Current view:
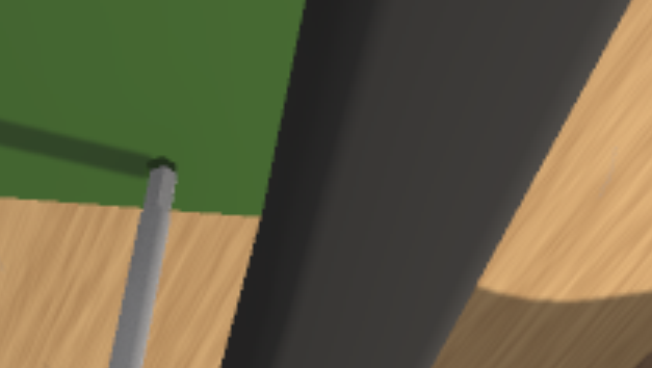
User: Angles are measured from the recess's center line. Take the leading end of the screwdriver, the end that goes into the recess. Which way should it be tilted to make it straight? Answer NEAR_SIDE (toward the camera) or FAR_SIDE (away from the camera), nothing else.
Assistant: NEAR_SIDE
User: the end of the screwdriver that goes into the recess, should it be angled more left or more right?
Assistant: left
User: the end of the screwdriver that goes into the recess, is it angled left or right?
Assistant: right
